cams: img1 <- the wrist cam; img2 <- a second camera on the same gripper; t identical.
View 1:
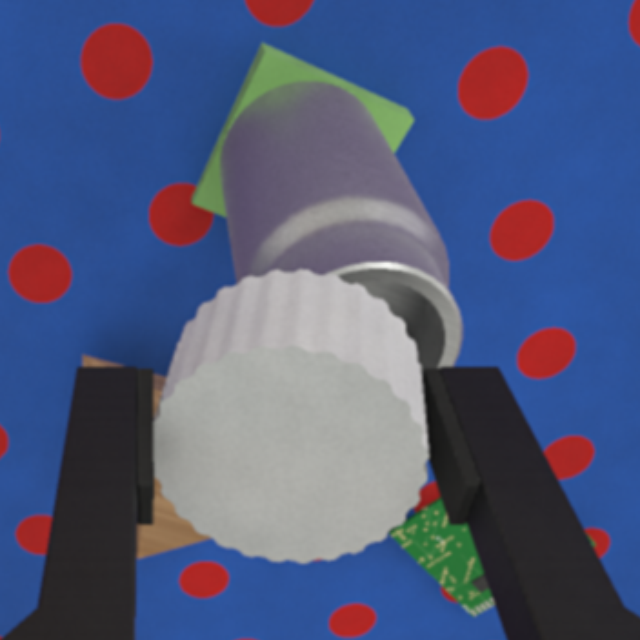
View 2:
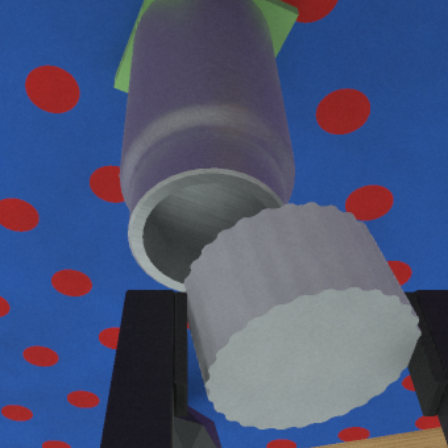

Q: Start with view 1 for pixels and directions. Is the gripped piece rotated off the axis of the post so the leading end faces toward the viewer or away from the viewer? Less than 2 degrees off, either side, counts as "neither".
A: Away
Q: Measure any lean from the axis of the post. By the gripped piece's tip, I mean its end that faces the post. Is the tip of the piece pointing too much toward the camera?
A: No
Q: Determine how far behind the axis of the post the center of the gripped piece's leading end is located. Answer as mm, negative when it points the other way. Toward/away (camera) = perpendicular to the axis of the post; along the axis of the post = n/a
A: -6.6
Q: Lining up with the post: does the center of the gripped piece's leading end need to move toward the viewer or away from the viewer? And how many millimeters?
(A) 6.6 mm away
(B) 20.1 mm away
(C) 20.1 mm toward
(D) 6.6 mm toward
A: A
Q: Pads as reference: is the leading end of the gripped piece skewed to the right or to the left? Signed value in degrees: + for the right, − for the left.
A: 11.1
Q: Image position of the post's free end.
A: [364, 351]
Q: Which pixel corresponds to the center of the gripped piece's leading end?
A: [294, 379]
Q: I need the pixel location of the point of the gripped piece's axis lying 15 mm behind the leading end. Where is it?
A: [287, 433]
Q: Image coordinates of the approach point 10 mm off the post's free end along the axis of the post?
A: [375, 384]
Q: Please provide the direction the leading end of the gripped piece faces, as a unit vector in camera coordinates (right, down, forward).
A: [0.19, -0.59, 0.79]
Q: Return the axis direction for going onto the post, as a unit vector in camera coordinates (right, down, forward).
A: [0.00, -0.62, 0.79]
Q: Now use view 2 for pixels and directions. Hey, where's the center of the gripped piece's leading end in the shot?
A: [279, 282]
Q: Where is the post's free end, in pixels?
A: [209, 239]
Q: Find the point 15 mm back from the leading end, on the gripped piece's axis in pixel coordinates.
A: [301, 336]
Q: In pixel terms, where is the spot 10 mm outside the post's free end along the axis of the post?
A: [210, 270]
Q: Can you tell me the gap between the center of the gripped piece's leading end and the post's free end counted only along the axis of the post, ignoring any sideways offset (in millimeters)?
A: 11.3 mm
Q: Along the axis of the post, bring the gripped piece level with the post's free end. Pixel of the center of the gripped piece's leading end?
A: [274, 246]
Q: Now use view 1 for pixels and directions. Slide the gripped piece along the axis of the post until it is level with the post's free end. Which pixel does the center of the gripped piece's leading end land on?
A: [285, 342]
